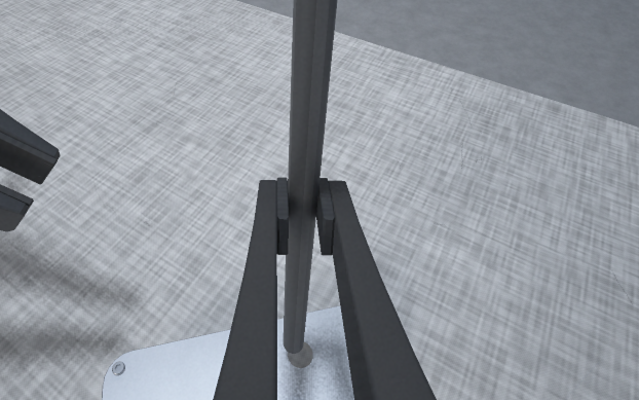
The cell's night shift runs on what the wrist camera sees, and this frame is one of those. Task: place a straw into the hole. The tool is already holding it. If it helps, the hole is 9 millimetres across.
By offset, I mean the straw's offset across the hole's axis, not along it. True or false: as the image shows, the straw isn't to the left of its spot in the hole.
False
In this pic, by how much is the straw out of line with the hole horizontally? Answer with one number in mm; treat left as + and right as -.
+3 mm
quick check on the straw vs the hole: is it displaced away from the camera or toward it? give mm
toward the camera, 1 mm
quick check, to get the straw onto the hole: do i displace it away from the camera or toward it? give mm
away from the camera, 1 mm
